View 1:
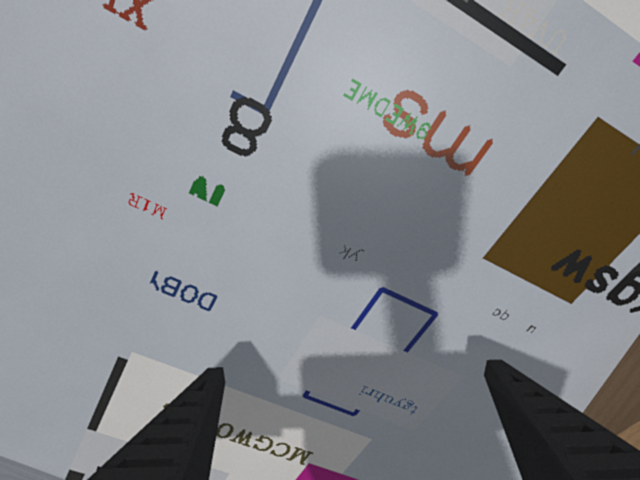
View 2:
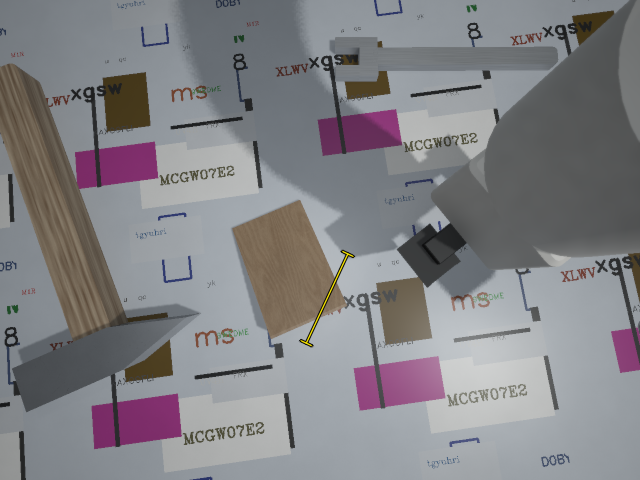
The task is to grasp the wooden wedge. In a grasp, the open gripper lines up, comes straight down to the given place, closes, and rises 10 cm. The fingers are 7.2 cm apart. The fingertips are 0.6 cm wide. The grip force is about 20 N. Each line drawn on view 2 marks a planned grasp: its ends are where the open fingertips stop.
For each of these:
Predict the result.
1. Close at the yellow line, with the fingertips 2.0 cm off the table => It slips out as the fingers close.
